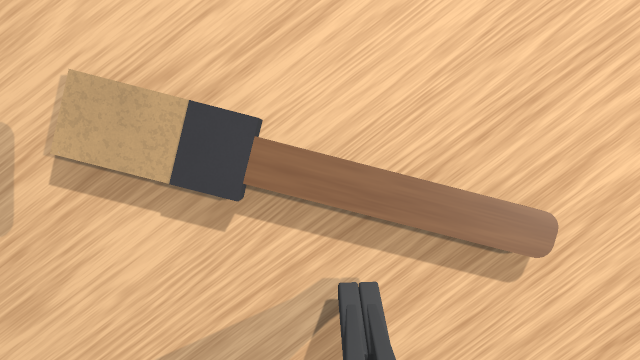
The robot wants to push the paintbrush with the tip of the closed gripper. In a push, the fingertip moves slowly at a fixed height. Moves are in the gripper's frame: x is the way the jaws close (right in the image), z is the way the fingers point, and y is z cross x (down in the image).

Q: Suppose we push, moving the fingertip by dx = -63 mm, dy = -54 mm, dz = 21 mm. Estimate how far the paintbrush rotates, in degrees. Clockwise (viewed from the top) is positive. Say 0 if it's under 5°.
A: 12

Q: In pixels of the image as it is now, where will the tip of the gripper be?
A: [188, 144]
